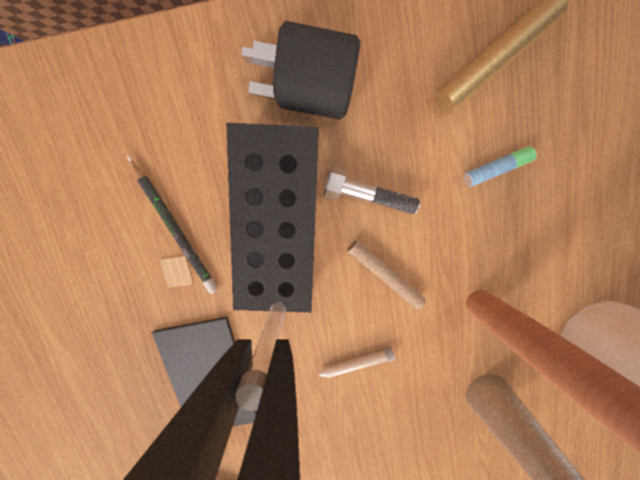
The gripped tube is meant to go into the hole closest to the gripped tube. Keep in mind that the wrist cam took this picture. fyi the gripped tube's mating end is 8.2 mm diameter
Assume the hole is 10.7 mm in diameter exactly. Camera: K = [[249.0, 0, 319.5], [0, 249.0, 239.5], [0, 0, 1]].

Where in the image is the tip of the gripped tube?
(280, 303)
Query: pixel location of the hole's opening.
(286, 289)
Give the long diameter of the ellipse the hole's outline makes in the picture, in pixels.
17
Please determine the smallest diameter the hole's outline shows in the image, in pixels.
15
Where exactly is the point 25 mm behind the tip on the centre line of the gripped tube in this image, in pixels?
(272, 328)
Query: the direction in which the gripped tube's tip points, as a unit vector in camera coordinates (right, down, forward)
[-0.01, -0.22, 0.98]
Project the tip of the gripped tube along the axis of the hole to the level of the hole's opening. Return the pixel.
(284, 289)
